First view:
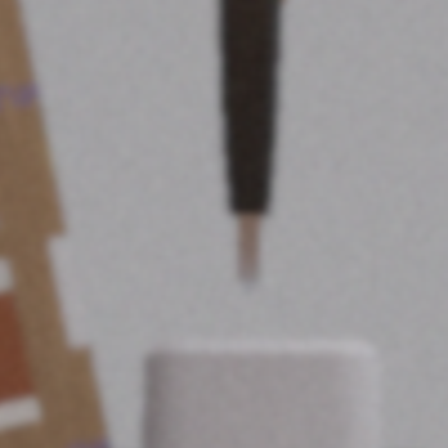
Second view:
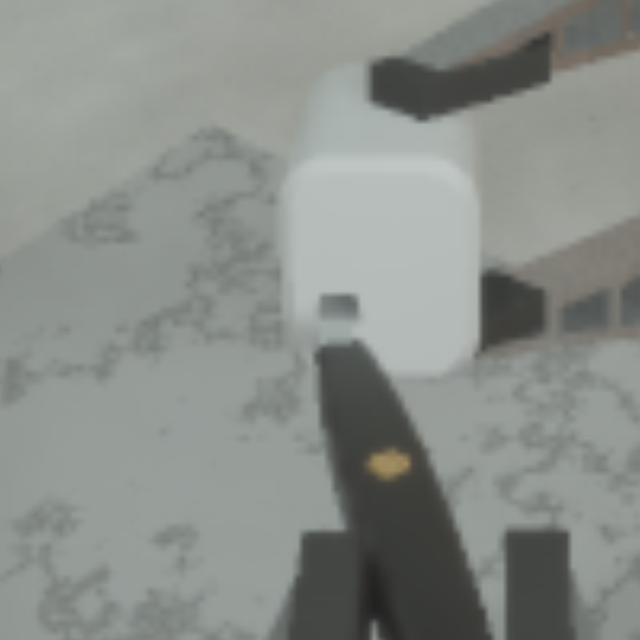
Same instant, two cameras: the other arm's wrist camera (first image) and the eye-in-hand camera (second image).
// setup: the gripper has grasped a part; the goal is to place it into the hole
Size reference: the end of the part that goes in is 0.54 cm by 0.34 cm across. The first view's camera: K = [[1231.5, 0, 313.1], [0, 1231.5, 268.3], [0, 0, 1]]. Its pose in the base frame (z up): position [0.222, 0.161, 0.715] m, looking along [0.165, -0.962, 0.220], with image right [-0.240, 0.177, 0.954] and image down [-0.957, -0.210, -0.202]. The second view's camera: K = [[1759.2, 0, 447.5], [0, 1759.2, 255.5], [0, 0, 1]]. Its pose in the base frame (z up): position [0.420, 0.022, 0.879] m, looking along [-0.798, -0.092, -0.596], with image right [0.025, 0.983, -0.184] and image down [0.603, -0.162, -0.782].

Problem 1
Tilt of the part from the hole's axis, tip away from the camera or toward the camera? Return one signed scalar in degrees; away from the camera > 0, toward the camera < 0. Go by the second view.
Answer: 3
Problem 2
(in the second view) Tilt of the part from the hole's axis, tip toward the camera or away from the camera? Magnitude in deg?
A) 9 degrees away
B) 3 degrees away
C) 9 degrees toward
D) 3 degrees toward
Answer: B
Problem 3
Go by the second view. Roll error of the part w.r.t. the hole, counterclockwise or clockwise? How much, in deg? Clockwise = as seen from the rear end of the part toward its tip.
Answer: Can't tell exactly from this view: somewhere between 22 degrees clockwise and 14 degrees counterclockwise. I'd look again from closer, or from another side.
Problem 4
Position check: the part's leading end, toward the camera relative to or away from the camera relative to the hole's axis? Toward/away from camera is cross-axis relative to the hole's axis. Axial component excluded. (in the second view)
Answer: toward
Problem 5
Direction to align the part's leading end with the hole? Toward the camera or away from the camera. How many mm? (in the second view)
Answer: away, 1.9 mm
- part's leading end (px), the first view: (249, 292)
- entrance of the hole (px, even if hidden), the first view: (234, 357)
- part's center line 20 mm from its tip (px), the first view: (249, 154)
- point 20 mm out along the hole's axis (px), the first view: (236, 222)
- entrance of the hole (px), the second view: (338, 308)
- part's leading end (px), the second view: (328, 326)
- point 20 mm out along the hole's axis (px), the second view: (325, 379)
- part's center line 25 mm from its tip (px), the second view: (361, 419)
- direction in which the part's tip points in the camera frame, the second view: [-0.21, -0.38, 0.90]
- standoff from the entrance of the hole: 9.7 mm
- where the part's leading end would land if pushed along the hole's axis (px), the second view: (335, 294)
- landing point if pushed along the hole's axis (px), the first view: (248, 358)
